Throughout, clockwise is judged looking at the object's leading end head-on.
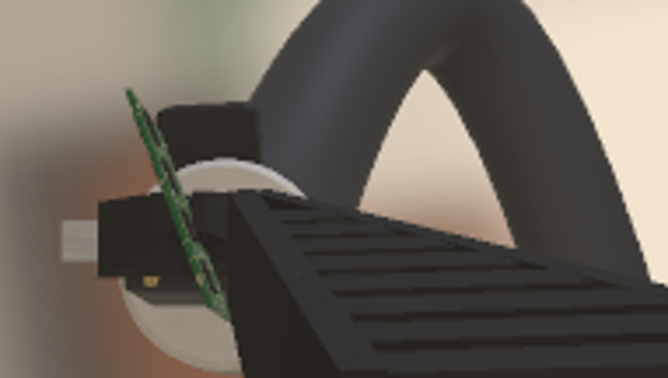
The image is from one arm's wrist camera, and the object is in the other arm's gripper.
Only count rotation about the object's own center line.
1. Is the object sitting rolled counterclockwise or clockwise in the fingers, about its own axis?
counterclockwise

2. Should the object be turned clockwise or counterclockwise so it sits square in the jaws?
clockwise
